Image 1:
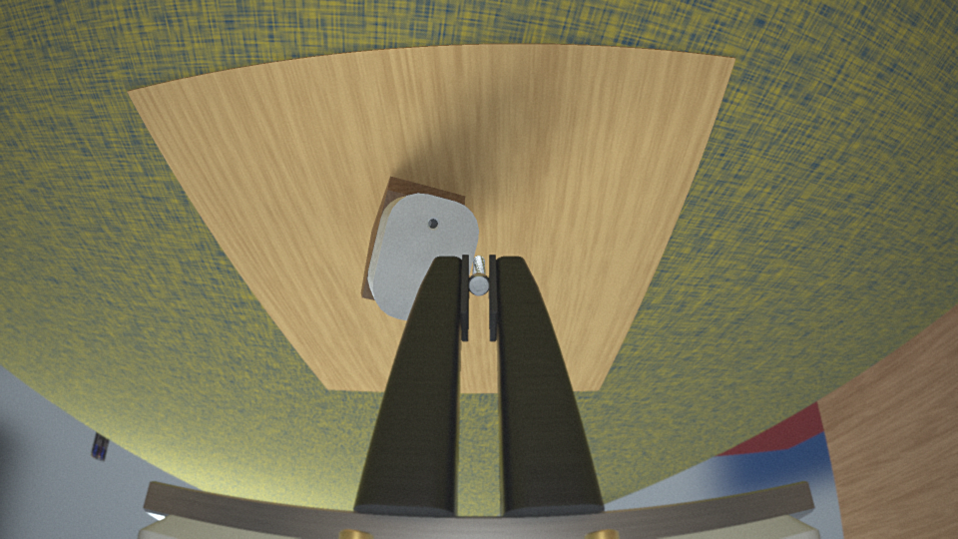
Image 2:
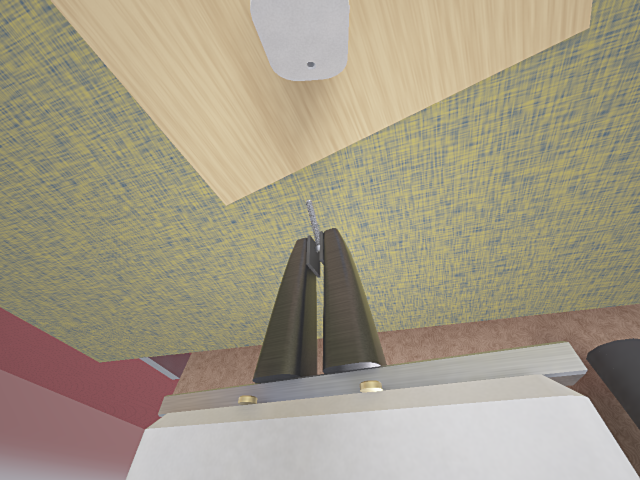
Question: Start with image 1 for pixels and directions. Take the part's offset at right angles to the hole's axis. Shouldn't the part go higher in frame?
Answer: Yes
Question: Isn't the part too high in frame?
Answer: No
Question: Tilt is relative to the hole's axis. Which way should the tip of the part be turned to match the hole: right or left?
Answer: Left
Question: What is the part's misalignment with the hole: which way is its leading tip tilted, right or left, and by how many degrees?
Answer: Right, 16 degrees
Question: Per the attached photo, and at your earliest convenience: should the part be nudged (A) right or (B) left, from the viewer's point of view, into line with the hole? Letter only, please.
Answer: A
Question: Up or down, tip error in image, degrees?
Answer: Up 7°
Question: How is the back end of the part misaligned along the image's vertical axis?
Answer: Tilted down
